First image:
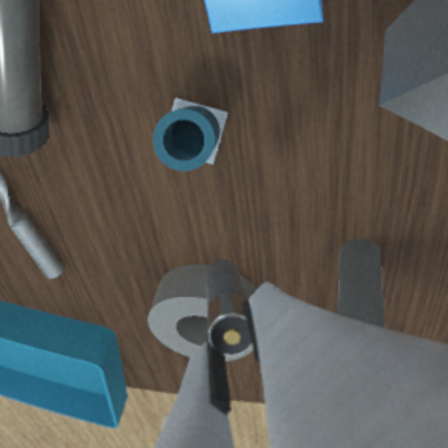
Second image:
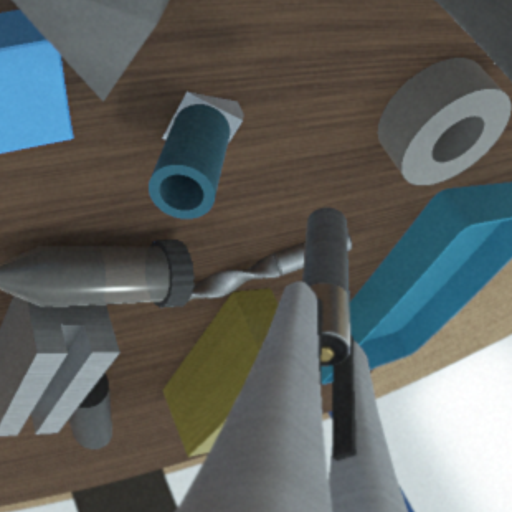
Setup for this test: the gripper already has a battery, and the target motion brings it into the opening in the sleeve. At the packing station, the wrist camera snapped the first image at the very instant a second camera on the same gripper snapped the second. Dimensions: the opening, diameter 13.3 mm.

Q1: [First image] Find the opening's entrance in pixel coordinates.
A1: (183, 140)
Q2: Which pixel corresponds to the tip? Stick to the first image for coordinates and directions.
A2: (222, 276)
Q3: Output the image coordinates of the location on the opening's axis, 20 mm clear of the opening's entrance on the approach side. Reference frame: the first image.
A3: (175, 147)
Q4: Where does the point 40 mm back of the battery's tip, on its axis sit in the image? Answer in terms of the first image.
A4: (231, 328)
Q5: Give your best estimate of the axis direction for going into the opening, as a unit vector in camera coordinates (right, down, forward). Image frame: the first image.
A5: [0.09, -0.22, 0.97]
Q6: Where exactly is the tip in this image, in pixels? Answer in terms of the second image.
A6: (326, 223)
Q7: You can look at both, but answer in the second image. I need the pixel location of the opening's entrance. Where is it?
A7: (181, 192)
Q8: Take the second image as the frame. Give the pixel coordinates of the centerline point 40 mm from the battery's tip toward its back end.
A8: (324, 336)
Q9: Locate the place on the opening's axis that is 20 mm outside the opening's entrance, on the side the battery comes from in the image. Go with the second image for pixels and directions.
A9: (167, 240)
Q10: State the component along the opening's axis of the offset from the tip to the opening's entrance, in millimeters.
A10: 14.7 mm
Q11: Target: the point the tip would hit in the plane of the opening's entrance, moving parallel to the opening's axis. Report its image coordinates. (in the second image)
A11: (326, 188)
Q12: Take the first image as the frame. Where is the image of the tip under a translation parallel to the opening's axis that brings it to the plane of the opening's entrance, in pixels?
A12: (224, 260)
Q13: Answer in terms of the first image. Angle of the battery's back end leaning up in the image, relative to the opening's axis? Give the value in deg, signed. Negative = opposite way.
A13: 4
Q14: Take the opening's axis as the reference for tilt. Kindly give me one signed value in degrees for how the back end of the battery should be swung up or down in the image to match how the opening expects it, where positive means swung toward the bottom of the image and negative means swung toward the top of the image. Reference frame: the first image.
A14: +4°
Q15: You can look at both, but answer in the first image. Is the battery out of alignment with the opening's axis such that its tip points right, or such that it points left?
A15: left
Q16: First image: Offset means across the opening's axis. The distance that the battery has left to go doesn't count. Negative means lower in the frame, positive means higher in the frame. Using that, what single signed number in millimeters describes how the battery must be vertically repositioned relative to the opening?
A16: +39.5 mm
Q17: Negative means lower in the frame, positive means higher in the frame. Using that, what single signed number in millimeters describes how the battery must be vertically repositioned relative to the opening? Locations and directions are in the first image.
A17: +39.5 mm
